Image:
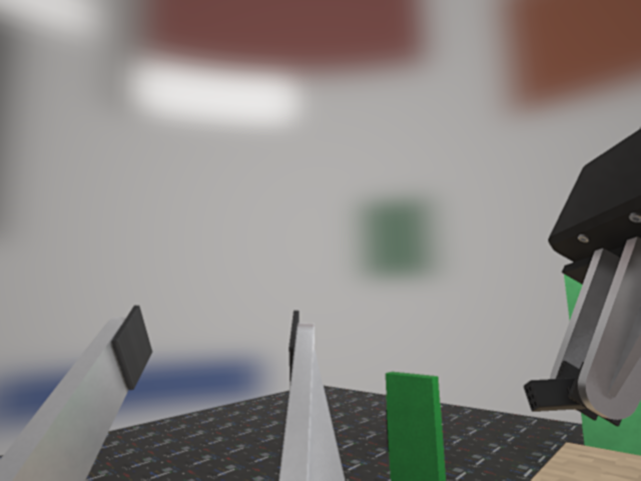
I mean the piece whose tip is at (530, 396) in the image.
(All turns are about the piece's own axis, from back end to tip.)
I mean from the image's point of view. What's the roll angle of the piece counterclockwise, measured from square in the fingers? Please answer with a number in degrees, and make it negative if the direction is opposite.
21
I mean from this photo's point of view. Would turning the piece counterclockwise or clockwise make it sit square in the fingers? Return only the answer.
clockwise
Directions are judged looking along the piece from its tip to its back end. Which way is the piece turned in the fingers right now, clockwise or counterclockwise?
counterclockwise
